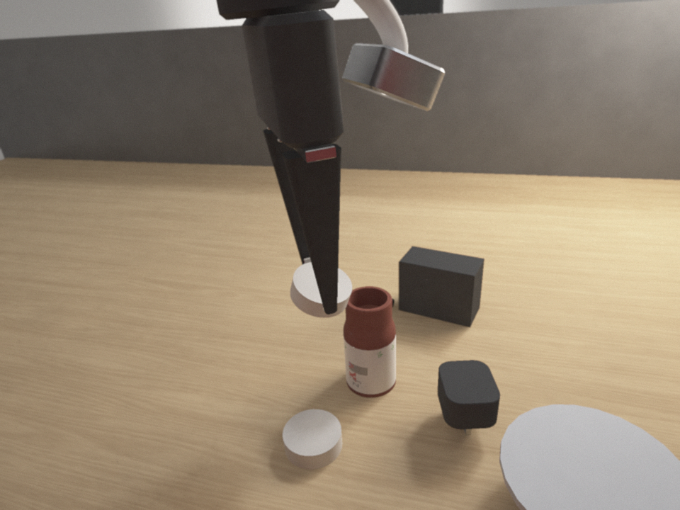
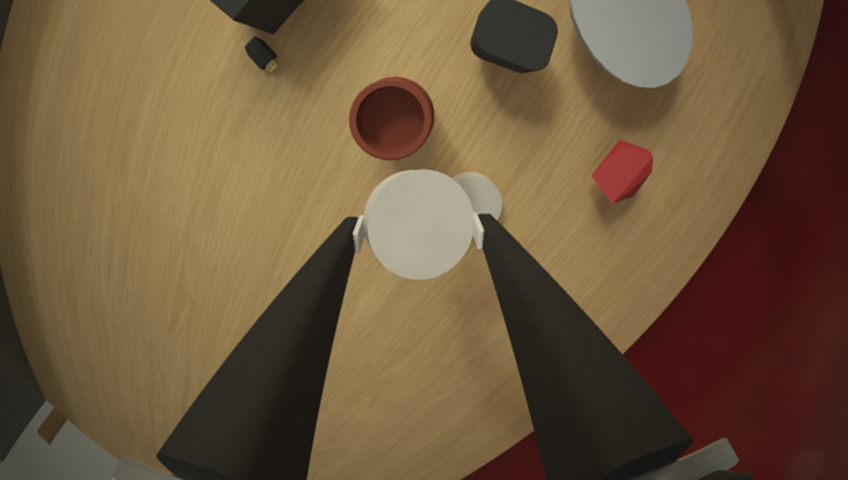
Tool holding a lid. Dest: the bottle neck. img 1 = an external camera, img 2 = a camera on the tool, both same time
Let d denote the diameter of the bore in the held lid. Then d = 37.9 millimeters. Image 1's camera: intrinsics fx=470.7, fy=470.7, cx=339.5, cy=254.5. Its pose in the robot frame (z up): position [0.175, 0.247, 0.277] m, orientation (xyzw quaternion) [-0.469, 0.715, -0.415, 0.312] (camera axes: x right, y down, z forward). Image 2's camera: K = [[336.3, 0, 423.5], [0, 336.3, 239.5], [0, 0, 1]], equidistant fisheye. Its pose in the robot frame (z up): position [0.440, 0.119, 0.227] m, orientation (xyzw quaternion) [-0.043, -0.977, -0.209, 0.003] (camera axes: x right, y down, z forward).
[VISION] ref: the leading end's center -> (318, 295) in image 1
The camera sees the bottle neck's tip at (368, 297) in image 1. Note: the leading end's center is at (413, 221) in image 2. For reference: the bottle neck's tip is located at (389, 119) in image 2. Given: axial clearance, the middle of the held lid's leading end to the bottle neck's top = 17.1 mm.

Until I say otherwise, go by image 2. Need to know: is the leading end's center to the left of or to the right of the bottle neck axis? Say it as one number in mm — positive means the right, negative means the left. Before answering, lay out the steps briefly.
Leading end at (413, 221), bottle neck at (389, 119)
Gap along the axis ≈ 17.1 mm
Pushed straight on, it lands at (413, 207)
Its miss has a component of 22.3 px to the right
Scale that way ≈ 2.28 px/mm
Offset = 22.3 / 2.28 = 9.8 mm
Answer: +9.8

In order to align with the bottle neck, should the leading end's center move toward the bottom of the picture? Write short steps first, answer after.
Leading end at (413, 221), bottle neck at (389, 119)
Gap along the axis ≈ 17.1 mm
Pushed straight on, it lands at (413, 207)
Its miss has a component of 88.6 px toward the bottom of the picture
Scale that way ≈ 2.22 px/mm
Offset = 88.6 / 2.22 = 39.9 mm
Answer: no

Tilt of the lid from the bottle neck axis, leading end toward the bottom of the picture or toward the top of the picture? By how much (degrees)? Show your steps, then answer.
Leading end at (413, 221)
10 mm back along its center line: (420, 224)
If it were straight, that would be at (413, 230)
The difference has a component of 5.3 px toward the top of the picture
At about 2.44 px/mm, that's 5.3 / 2.44 = 2.2 mm
Its back end leans asin(2.2 / 10) = 13° that way, so its leading end points toward the bottom of the picture
Answer: 13° down

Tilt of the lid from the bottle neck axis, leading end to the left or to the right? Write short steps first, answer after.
Leading end at (413, 221)
10 mm back along its center line: (420, 224)
If it were straight, that would be at (413, 230)
The difference has a component of 7.2 px to the right
At about 2.63 px/mm, that's 7.2 / 2.63 = 2.7 mm
Its back end leans asin(2.7 / 10) = 16° that way, so its leading end points to the left
Answer: left

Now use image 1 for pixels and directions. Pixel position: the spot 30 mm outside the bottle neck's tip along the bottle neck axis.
(366, 263)

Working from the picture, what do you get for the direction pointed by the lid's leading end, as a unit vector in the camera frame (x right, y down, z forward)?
[-0.23, 0.75, 0.62]

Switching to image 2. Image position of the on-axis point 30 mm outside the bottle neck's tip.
(383, 125)

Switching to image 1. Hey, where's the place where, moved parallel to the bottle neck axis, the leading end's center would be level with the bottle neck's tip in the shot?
(320, 316)

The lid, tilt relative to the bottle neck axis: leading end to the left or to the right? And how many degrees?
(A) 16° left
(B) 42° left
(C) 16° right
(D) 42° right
A

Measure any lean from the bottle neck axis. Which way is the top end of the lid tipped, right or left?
It's tipped right.
